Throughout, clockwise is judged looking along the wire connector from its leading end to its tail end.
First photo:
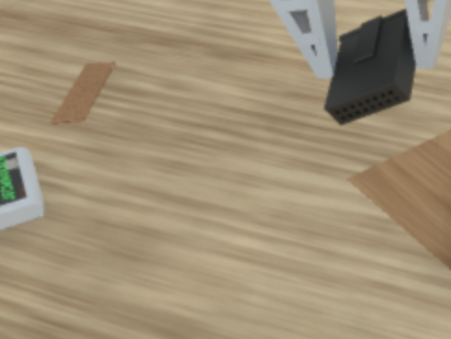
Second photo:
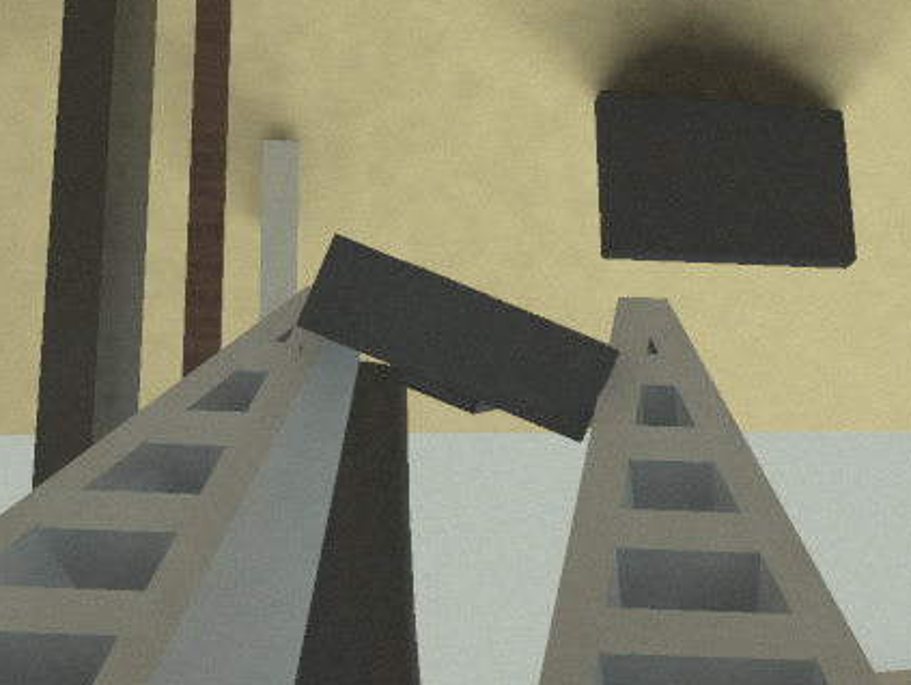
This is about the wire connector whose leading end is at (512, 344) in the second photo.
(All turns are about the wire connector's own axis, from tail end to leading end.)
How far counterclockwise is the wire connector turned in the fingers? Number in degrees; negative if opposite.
21

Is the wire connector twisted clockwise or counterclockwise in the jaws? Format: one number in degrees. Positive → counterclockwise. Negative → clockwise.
21

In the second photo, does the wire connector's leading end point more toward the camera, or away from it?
away
